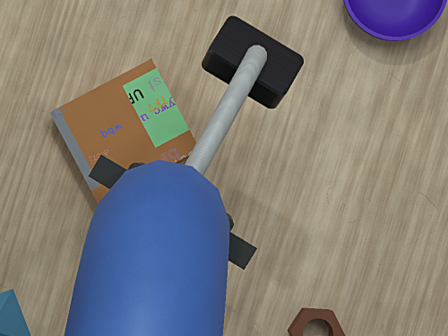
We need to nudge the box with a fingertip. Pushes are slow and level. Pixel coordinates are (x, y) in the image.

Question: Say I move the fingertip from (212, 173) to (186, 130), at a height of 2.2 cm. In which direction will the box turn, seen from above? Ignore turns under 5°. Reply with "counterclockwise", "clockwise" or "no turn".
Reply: counterclockwise
